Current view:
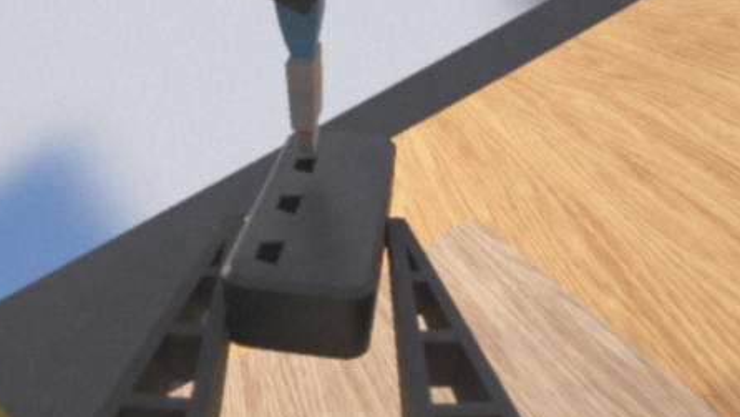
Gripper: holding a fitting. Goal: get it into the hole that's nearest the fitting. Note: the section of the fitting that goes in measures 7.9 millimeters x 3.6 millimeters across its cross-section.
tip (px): x=308, y=146
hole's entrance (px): x=304, y=164
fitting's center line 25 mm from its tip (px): x=303, y=46
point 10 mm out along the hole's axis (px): x=305, y=126
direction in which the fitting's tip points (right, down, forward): [0.04, 0.90, 0.44]
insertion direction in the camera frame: [-0.03, 0.93, 0.37]
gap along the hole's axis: 7.0 mm
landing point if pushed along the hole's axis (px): x=307, y=173
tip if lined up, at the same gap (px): x=305, y=137

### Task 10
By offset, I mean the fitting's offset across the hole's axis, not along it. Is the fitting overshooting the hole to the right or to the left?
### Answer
right

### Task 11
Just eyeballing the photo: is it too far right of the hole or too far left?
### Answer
It's too far right.

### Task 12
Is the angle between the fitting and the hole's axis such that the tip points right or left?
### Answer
right

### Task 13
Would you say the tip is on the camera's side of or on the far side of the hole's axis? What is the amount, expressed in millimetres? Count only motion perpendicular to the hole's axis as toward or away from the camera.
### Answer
camera's side, 5.4 mm

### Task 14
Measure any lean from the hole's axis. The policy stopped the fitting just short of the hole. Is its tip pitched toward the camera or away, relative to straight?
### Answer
Its tip is pitched away from the camera.

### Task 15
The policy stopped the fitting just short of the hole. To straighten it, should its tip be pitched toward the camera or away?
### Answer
Its tip should be pitched toward the camera.
